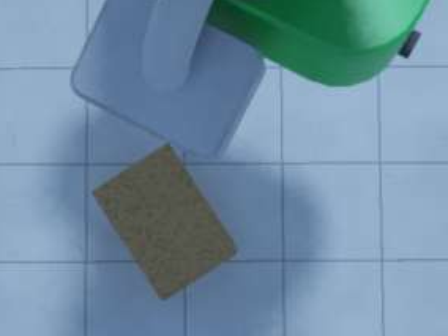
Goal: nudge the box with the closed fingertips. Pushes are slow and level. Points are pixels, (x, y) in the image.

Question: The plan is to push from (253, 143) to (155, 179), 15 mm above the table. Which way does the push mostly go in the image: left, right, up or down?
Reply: left

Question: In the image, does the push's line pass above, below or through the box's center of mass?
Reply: Above it

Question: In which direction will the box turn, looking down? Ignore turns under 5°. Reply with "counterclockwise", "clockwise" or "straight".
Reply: counterclockwise
